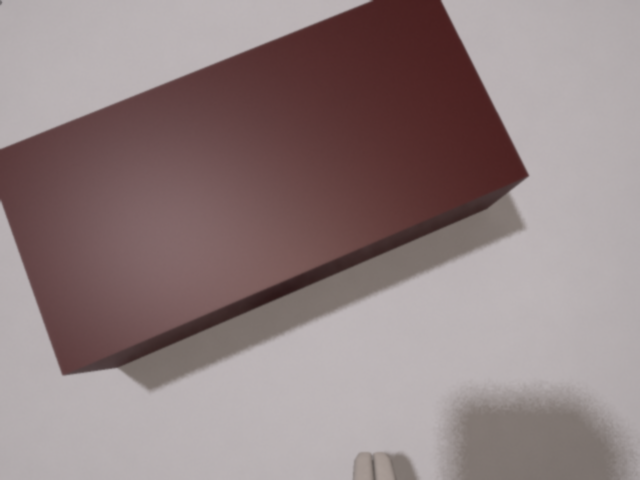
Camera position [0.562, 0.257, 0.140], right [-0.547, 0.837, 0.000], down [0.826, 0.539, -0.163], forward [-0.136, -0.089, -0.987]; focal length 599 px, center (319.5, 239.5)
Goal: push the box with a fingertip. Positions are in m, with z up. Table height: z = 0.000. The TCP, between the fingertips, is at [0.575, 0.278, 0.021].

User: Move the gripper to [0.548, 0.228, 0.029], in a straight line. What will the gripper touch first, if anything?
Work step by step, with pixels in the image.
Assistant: Path of the gripper's tip: [371, 457] to [229, 189]
Height above the table: 0.021 m to 0.029 m
After 0.036 m, a finger hits the box at [272, 286].
Answer: The box

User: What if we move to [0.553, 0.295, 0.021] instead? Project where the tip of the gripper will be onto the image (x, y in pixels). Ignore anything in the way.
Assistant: [508, 404]

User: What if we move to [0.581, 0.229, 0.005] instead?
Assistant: [165, 340]
